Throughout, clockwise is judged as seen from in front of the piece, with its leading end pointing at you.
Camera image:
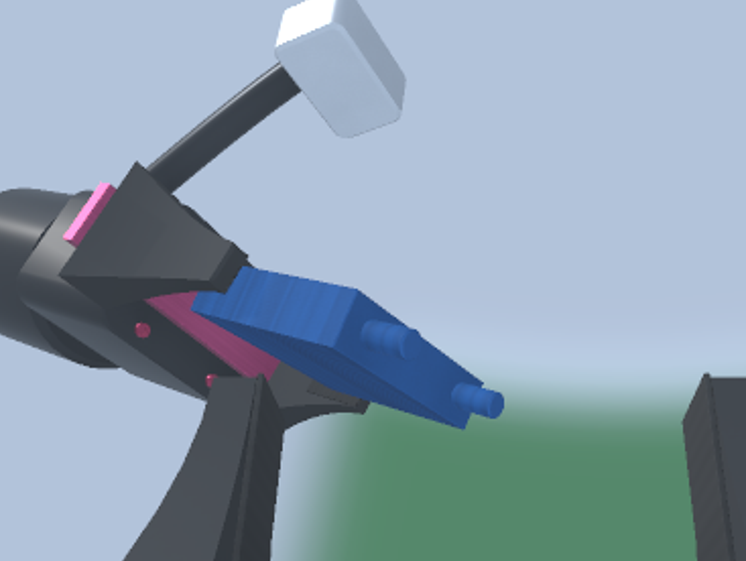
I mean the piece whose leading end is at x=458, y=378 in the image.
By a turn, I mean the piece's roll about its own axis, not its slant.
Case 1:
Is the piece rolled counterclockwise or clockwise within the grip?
counterclockwise

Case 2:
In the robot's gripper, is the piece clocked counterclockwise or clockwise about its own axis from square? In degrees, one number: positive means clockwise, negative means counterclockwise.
-9
